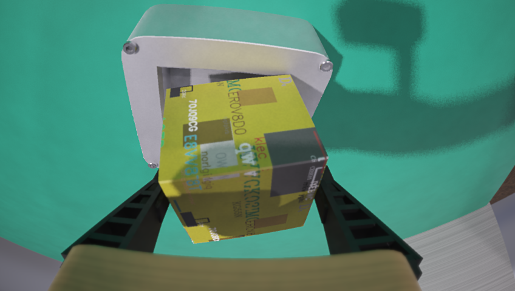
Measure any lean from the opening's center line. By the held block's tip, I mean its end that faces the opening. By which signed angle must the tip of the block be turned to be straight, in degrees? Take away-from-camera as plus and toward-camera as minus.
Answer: -4°

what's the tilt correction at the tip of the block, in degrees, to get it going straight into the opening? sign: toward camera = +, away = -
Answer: +4°

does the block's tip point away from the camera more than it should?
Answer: yes

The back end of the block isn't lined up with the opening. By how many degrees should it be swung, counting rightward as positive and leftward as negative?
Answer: -6°

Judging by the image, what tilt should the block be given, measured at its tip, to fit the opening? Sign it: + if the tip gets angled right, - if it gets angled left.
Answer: 6°

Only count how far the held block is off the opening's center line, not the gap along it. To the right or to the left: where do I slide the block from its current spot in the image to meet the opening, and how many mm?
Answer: To the left, 7 mm

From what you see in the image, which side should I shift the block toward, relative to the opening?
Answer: The left

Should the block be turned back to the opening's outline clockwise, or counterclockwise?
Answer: clockwise
